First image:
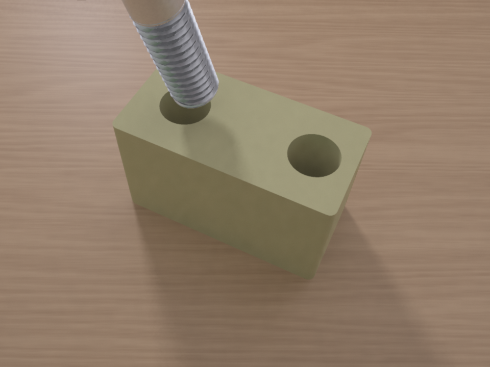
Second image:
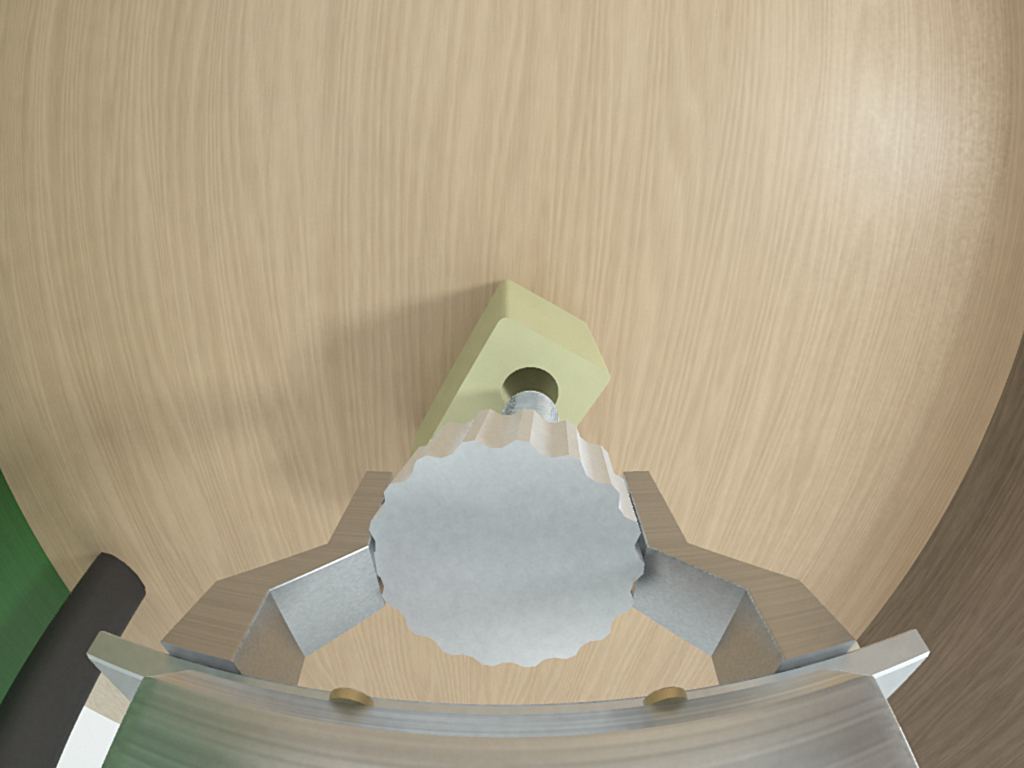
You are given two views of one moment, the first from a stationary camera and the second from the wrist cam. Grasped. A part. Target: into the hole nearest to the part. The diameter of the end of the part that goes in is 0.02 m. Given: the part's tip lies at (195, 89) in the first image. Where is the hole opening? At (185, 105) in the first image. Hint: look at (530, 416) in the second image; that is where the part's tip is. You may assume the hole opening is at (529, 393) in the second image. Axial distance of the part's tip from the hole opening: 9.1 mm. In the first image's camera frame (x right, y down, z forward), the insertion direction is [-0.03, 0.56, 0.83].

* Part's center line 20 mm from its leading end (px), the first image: (180, 55)
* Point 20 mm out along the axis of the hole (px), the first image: (182, 69)
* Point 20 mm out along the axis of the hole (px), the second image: (532, 421)
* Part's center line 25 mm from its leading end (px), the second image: (526, 439)
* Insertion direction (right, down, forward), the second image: [-0.01, -0.44, 0.90]
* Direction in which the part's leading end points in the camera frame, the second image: [0.09, -0.21, 0.97]
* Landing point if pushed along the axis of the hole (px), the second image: (529, 404)
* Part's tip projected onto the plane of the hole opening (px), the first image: (196, 104)

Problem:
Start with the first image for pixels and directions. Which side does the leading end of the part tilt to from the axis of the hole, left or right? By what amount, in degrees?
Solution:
14.0° right

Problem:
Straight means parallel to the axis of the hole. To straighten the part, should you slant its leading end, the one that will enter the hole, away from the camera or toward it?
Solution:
toward

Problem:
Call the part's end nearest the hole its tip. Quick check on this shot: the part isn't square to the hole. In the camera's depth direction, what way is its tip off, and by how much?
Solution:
Away from the camera, 5.1°

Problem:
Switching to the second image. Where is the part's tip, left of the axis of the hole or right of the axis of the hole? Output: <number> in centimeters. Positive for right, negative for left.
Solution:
-0.06
